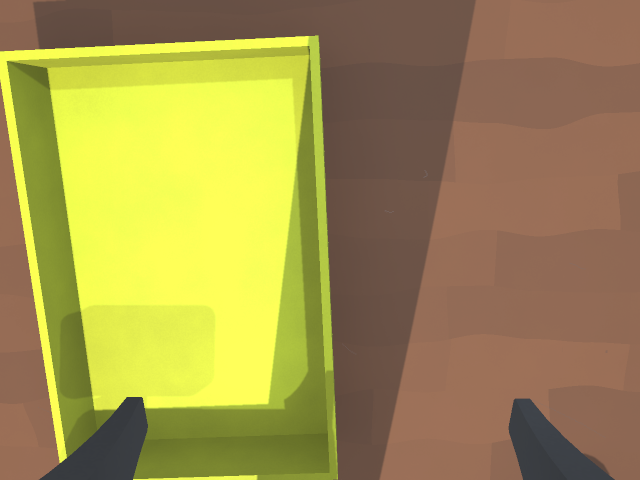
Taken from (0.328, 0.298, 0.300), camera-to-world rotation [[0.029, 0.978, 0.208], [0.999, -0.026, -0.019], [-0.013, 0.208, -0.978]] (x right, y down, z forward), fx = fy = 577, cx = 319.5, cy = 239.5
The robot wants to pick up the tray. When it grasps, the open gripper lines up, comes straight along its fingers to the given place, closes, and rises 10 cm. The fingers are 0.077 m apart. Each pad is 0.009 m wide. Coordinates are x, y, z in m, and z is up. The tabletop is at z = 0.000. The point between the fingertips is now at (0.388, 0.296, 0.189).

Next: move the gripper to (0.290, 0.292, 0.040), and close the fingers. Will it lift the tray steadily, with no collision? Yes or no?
No

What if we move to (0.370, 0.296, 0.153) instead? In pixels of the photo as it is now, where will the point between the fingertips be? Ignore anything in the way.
(325, 281)

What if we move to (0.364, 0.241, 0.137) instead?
(134, 251)

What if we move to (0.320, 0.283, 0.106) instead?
(279, 94)

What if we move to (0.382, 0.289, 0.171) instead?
(294, 349)

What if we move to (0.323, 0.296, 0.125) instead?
(321, 101)
